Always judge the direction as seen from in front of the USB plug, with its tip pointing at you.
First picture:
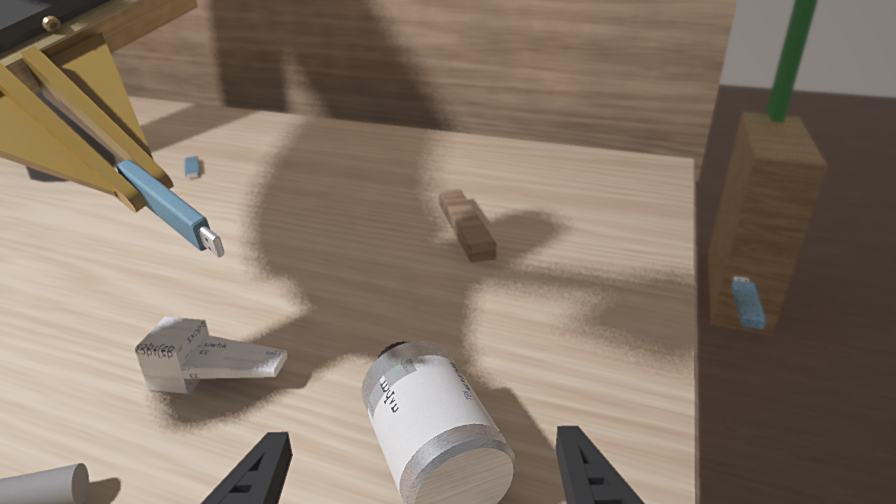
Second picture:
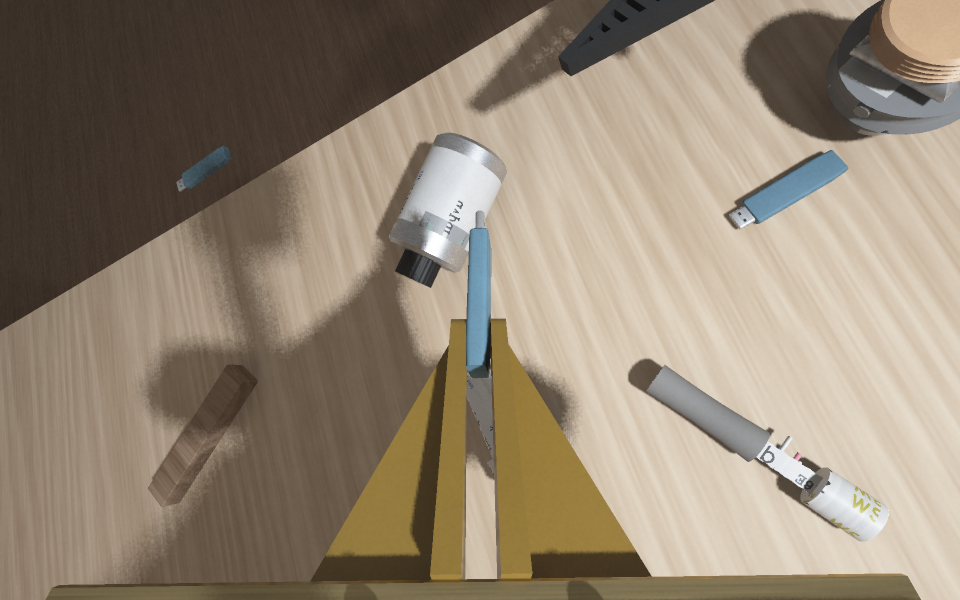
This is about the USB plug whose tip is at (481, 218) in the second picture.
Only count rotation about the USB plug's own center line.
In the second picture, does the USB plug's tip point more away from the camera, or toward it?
Away
